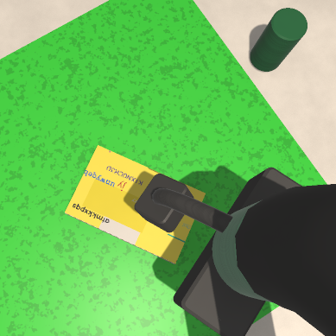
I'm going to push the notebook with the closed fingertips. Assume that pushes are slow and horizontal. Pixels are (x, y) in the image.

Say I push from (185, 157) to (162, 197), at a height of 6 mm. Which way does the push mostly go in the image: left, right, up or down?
down

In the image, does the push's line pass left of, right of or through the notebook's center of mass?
Right of it

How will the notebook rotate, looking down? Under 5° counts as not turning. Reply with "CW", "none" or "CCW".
CW
